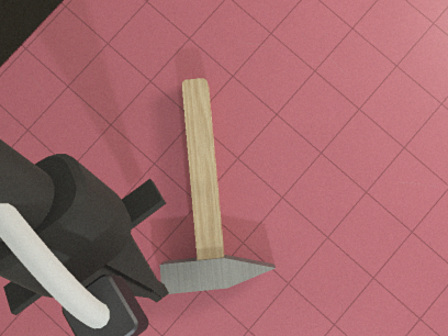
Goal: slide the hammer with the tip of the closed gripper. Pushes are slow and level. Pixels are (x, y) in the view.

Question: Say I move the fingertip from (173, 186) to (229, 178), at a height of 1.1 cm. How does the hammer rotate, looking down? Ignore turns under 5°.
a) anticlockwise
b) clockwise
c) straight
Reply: b
